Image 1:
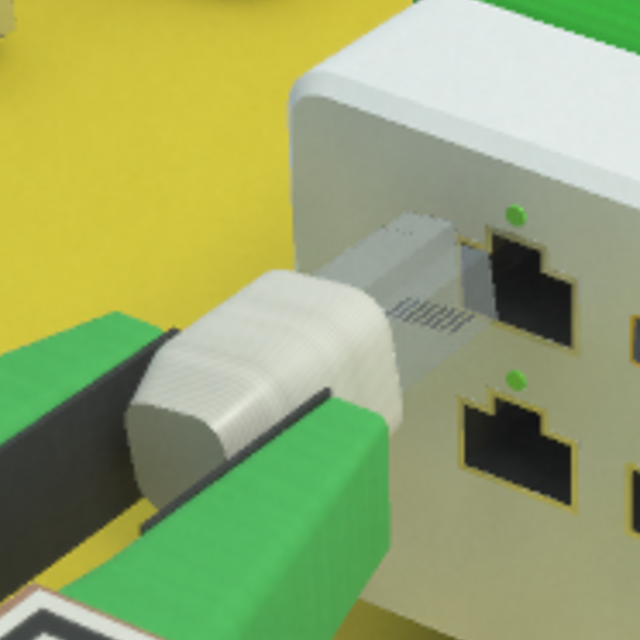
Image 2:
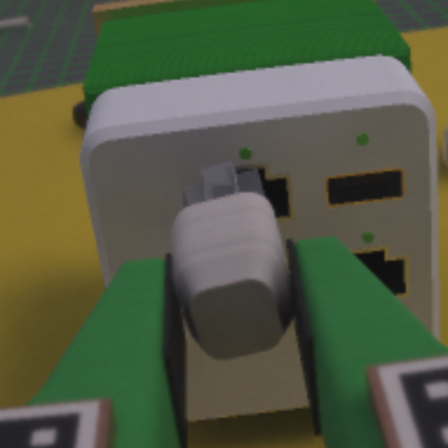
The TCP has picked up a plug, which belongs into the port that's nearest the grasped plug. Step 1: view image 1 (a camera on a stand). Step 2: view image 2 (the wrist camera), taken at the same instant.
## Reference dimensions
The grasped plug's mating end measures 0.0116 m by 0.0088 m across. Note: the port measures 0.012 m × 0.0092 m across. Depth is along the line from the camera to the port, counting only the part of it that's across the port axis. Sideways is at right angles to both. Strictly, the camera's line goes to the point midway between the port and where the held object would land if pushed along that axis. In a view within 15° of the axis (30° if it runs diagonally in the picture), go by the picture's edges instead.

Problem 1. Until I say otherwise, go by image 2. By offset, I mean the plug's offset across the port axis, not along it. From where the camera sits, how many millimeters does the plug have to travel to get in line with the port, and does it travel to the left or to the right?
3.9 mm, to the right
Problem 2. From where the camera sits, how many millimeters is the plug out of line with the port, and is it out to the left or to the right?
3.9 mm, to the left
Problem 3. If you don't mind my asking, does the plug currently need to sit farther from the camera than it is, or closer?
farther
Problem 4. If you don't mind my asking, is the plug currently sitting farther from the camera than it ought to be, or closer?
closer
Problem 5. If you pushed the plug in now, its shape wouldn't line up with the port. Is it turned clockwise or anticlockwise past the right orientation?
It's turned anticlockwise past it.
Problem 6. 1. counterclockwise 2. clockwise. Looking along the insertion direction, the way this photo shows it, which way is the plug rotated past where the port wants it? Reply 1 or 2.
1
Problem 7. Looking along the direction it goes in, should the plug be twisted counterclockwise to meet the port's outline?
No.
